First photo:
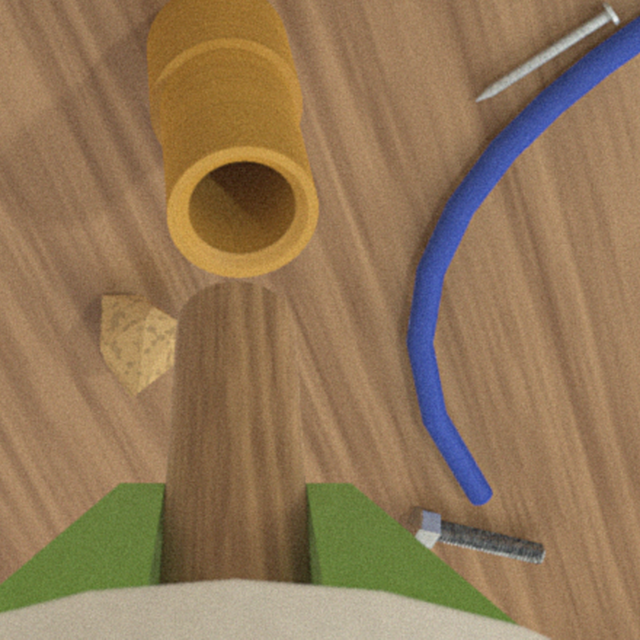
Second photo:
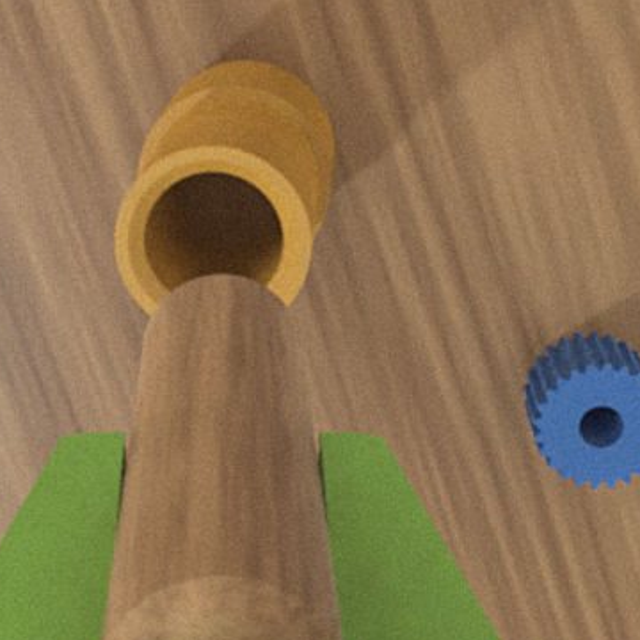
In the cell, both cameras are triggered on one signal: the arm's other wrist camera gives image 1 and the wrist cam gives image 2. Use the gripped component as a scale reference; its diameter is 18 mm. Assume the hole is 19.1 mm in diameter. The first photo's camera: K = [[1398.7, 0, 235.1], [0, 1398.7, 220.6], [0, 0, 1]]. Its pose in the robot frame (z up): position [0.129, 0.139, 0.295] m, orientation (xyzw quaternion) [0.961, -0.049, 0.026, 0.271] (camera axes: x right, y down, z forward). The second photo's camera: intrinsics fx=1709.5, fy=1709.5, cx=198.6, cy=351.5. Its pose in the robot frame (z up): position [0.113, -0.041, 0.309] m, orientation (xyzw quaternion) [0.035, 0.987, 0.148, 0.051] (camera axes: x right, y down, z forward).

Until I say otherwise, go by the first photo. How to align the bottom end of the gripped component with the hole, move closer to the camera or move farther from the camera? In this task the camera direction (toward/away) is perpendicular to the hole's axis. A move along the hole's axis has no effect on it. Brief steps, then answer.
The first photo: tip at (235, 323), hole at (243, 214)
The second photo: tip at (222, 345), hole at (212, 244)
Let g be the gap along the axis, d the offset away from the first photo's camera, and s the offset to the right in the first photo
s ≈ -3.8 mm
In the first photo it looks 16.3 mm out along the axis: 0.52 g + 0.85 d + 0.01 s = 16.3
In the second photo it looks 10.5 mm out along the axis: 0.25 g - 0.87 d + 0.42 s = 10.5
Solving: g = 36.8 mm, d = -3.3 mm
Final answer: Farther

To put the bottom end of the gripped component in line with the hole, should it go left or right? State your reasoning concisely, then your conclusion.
Tip at (235, 323), hole at (243, 214)
Gap along the axis ≈ 36.8 mm
Pushed straight in, it lands at (219, 200)
Its miss has a component of 21.5 px left
Scale that way ≈ 5.73 px/mm
Offset = 21.5 / 5.73 = 3.8 mm
Final answer: Right

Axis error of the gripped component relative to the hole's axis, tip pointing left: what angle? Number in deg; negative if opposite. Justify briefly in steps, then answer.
Tip at (235, 323)
50 mm back along its center line: (235, 558)
If it were straight, that would be at (267, 564)
The difference has a component of 30.2 px left
At about 8.28 px/mm, that's 30.2 / 8.28 = 3.6 mm
Its back end leans asin(3.6 / 50) = 4° that way, so its tip points right
Final answer: -4

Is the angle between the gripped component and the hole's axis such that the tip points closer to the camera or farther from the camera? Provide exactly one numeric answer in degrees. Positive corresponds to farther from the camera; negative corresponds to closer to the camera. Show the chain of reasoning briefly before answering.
If it were straight, the gripped component would be seen about 36° from end-on
It's seen about 34° from end-on
Its back end leans 36 - 34 = 2° closer to the camera, so its tip points farther from the camera
Final answer: 2
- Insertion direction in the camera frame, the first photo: [-0.08, -0.52, 0.85]
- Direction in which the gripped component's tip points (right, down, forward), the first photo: [0.00, -0.50, 0.87]
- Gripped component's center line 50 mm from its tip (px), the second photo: (222, 525)
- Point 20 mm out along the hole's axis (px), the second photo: (199, 282)
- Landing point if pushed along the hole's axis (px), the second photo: (243, 265)

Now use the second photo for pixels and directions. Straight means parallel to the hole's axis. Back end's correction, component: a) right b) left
b

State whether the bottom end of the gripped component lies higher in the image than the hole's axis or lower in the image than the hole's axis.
Lower

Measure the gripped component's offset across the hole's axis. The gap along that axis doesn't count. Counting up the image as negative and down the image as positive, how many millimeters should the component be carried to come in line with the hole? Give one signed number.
-2.9 mm
